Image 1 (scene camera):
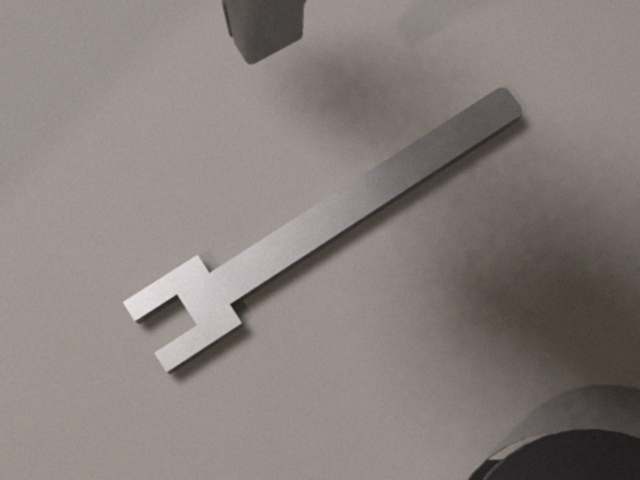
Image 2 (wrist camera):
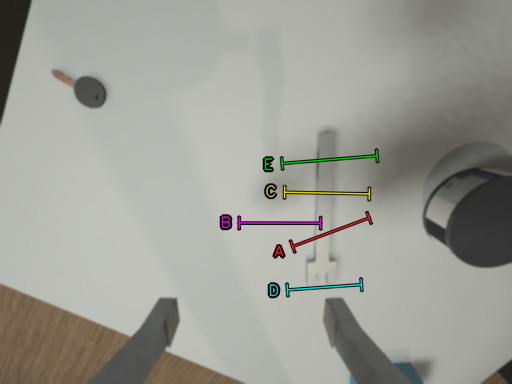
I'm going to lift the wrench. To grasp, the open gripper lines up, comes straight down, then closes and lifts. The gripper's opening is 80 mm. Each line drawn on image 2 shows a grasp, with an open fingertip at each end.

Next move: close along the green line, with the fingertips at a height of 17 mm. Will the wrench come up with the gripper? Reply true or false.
false

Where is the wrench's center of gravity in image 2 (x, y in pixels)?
(322, 223)
